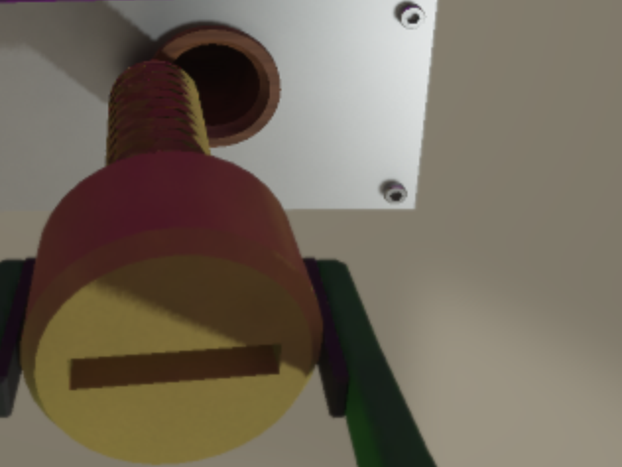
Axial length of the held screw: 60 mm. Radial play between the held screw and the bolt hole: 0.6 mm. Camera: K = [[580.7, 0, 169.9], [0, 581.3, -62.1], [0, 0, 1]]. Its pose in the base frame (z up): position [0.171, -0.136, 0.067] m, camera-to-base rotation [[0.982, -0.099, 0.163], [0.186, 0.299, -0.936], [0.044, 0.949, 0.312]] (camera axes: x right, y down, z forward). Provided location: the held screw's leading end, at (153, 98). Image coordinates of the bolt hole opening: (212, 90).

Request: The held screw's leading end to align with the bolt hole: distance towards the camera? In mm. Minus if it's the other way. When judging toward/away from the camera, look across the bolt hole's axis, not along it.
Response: 1.7
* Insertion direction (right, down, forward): [0.04, -0.31, 0.95]

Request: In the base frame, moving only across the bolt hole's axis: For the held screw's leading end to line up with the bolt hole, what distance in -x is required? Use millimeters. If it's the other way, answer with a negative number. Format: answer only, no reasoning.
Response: -12.8

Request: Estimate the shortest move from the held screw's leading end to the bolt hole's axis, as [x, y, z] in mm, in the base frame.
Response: [12.8, 2.9, -0.9]

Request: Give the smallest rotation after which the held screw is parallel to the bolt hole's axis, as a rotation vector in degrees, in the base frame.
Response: [1, 0, 7]

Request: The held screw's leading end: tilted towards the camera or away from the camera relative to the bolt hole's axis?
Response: Away
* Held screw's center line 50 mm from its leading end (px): (170, 297)
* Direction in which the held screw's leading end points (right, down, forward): [-0.07, -0.29, 0.96]
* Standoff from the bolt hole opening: 1.2 mm

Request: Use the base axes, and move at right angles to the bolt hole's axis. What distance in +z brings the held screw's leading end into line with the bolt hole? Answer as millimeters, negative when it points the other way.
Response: -0.9

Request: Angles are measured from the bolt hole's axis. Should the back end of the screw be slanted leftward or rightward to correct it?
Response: It should be slanted leftward.

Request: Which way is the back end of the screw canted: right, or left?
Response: It's canted right.
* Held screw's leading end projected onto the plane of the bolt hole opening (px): (153, 95)
